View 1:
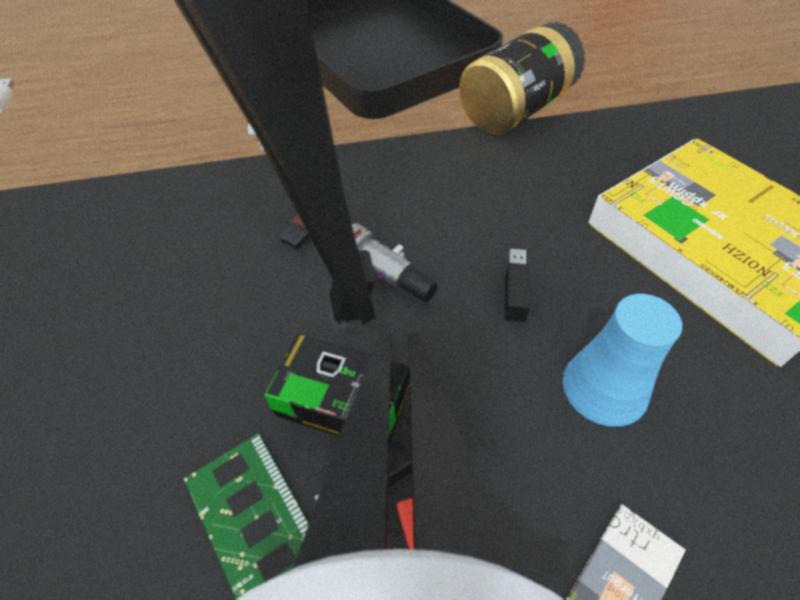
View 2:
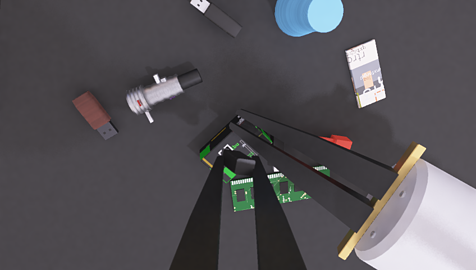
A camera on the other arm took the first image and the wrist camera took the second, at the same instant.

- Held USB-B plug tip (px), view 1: [340, 321]
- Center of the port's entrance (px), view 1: [329, 364]
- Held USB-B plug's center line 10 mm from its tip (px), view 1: [344, 308]
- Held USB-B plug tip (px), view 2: [225, 153]
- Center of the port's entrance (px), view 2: [226, 152]
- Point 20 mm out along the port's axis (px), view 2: [229, 163]
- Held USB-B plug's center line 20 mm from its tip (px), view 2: [234, 159]
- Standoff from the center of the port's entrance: 22.0 mm
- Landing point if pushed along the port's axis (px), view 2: [222, 142]
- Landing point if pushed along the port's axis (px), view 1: [346, 349]
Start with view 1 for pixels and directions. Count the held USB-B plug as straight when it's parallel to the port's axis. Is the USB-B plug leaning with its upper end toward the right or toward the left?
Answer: Its upper end is leaning toward the right.
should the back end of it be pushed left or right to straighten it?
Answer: left
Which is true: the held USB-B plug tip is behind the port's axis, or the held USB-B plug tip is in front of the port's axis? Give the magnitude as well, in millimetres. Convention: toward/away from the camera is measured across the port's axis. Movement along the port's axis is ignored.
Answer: 5.3 mm behind
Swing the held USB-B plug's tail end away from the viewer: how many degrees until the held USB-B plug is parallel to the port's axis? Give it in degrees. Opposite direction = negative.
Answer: +10
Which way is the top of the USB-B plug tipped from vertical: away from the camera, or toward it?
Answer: toward
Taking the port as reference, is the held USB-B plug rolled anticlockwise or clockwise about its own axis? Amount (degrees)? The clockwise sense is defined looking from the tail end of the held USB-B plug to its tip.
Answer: 33° anticlockwise
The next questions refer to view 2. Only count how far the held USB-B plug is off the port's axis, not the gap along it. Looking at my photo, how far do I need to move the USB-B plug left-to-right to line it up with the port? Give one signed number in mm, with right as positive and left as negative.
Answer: +1.3 mm
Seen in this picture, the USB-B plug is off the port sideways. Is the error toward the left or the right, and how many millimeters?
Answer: Toward the left, 1.3 mm
